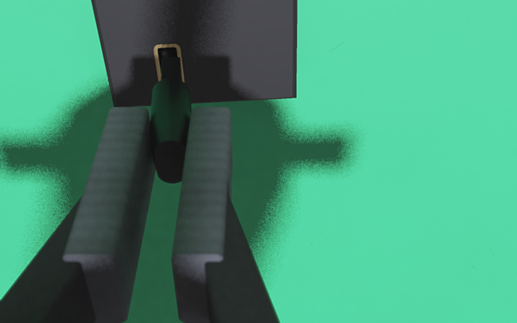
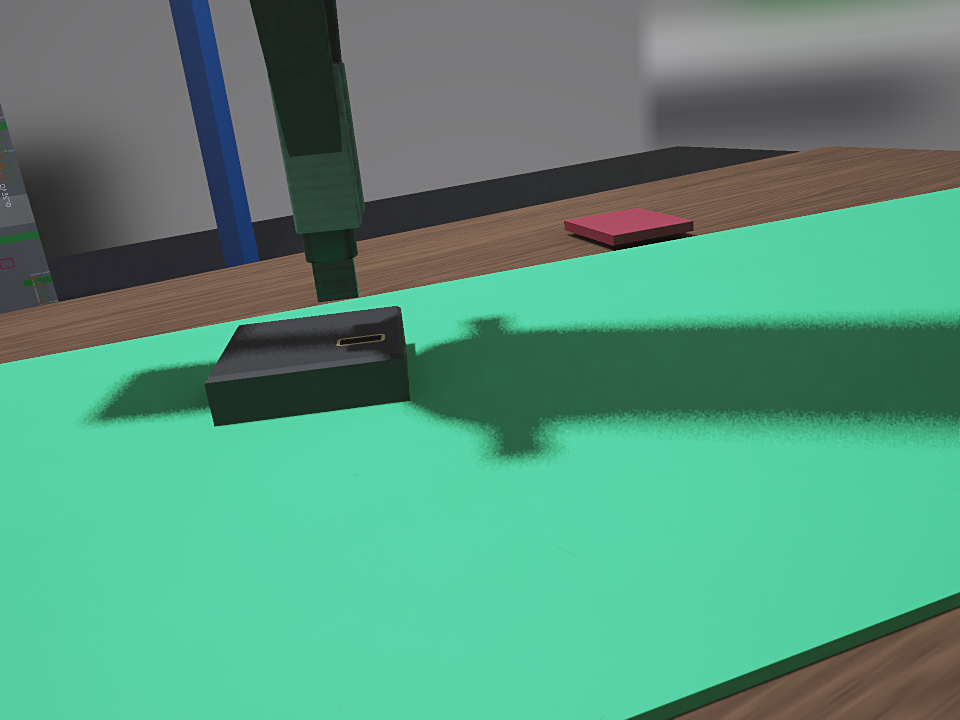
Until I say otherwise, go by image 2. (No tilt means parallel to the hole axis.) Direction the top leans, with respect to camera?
Away from the camera.
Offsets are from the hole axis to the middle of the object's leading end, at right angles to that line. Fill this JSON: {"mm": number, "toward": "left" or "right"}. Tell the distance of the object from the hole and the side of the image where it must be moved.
{"mm": 4.5, "toward": "right"}
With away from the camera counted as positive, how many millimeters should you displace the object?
-2.6 mm
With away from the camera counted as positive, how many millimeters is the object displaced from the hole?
2.6 mm
